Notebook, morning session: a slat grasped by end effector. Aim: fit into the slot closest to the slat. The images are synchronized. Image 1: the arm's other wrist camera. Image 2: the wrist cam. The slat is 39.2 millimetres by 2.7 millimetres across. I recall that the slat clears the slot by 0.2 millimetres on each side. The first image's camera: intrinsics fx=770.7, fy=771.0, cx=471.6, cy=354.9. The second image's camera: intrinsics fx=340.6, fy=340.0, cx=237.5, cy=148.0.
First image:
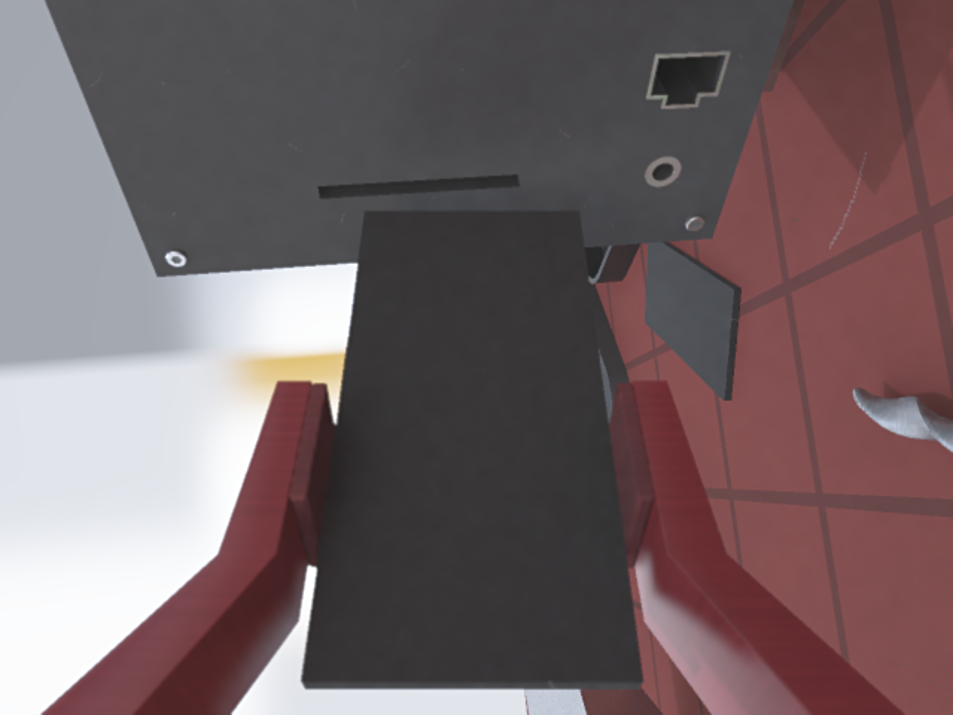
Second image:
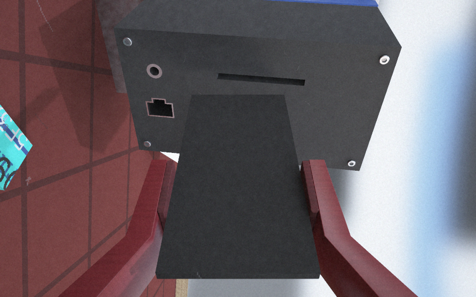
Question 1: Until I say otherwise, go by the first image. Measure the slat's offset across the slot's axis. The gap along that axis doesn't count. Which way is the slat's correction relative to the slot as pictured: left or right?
Left
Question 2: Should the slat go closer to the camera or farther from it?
Farther
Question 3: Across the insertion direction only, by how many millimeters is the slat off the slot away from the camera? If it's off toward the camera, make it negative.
-1.4 mm
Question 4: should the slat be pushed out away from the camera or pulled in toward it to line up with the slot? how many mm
pushed out away from the camera, 1.4 mm
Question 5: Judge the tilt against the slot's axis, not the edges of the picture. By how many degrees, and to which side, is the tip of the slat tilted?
7° to the right
